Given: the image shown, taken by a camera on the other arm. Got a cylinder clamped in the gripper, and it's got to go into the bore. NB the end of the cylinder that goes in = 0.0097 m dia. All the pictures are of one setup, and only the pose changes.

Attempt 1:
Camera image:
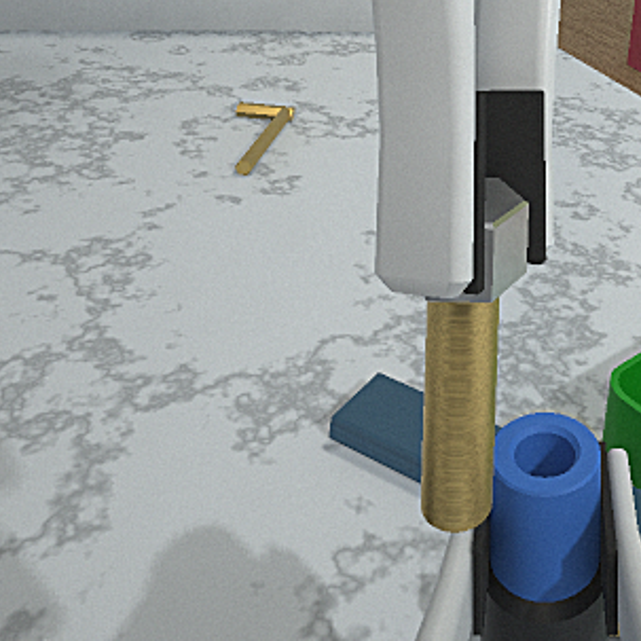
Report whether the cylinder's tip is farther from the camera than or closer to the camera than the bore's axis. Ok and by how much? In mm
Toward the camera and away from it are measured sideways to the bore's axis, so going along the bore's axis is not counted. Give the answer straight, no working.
23 mm closer

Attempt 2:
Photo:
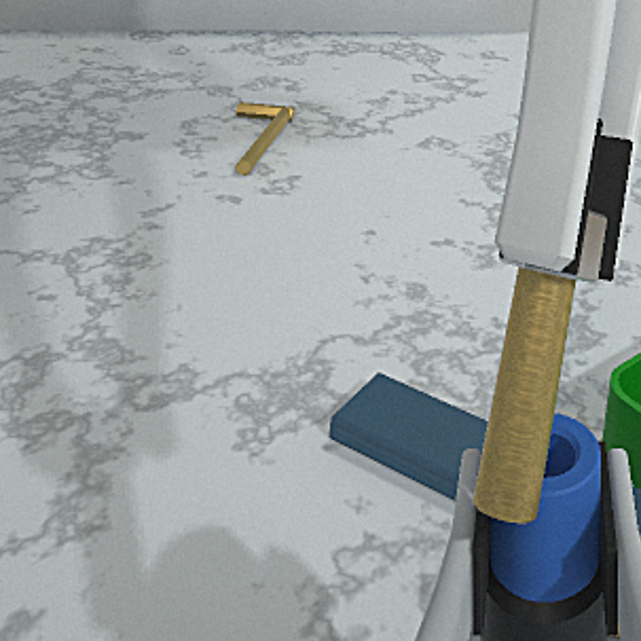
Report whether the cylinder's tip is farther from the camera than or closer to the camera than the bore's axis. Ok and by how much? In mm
15 mm closer

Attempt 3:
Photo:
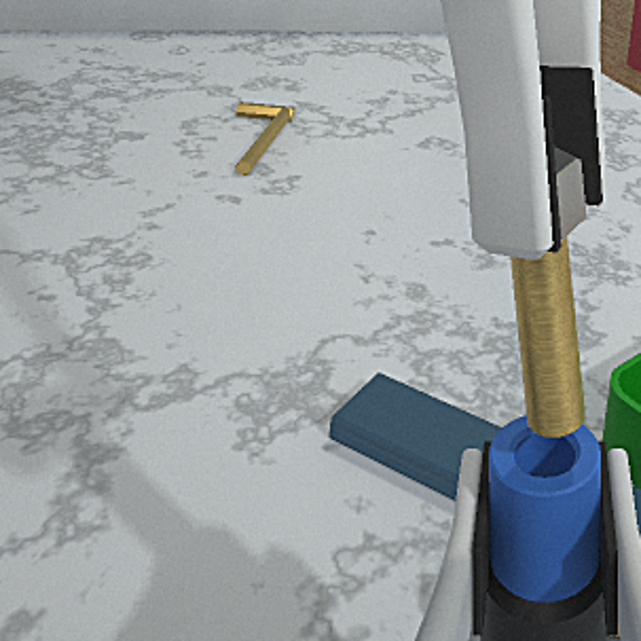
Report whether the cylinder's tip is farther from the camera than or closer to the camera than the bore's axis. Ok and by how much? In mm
1 mm closer

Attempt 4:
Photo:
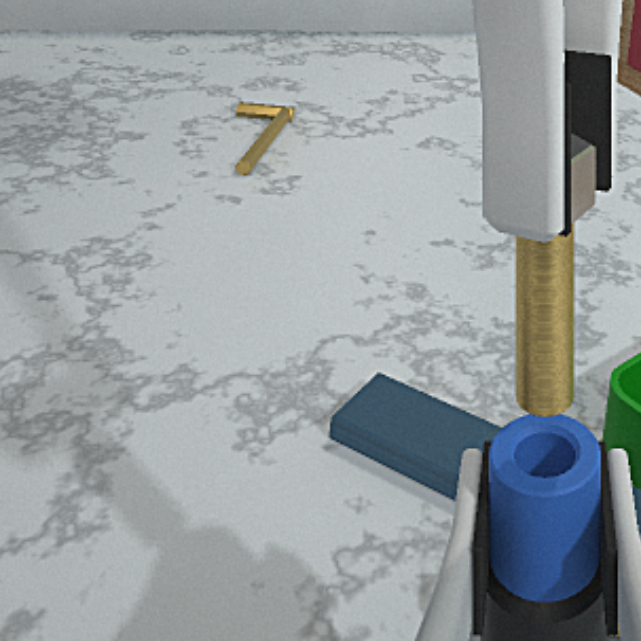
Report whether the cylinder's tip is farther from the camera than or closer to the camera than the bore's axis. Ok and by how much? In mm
0 mm

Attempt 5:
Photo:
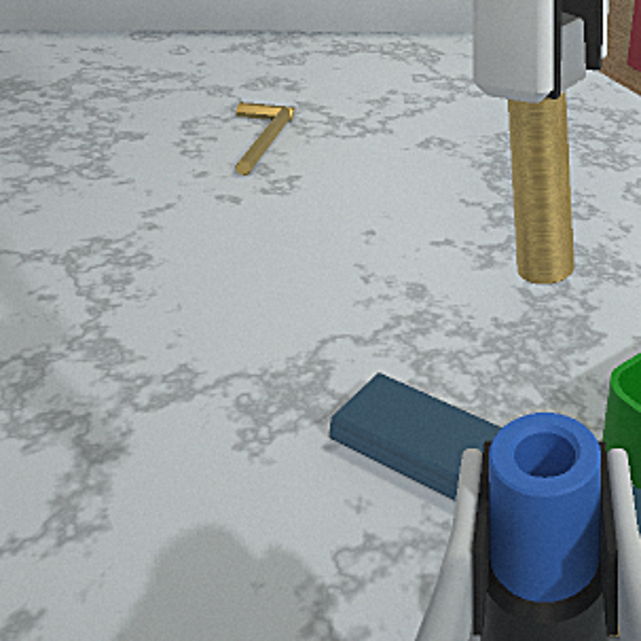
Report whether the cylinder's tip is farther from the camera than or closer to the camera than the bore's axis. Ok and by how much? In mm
2 mm farther

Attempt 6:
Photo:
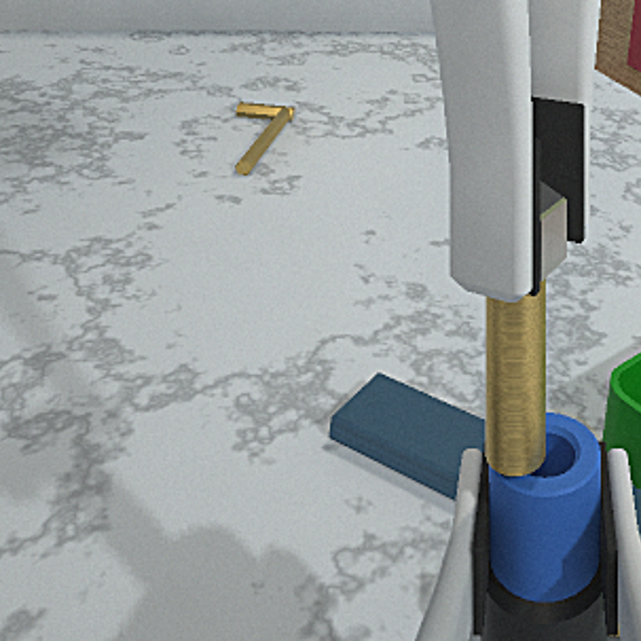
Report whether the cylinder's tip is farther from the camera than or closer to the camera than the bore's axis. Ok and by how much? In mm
3 mm closer

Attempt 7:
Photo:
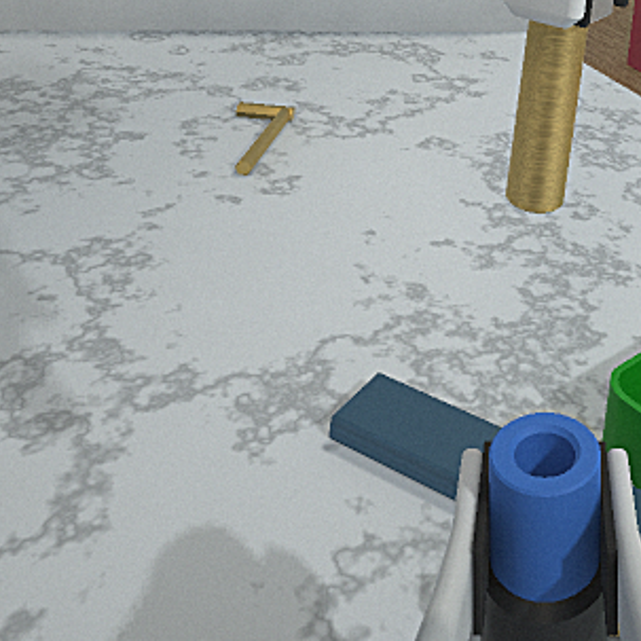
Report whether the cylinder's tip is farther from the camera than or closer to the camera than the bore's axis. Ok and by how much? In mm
0 mm

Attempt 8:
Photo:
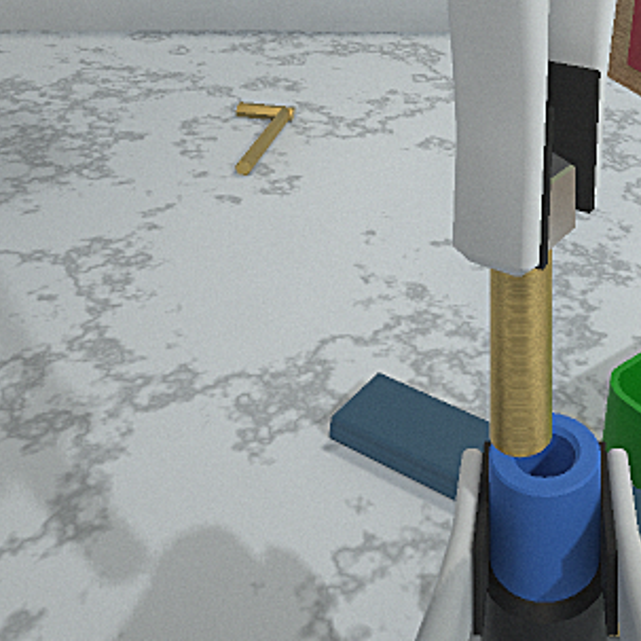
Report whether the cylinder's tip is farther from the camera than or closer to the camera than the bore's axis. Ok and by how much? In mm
9 mm closer
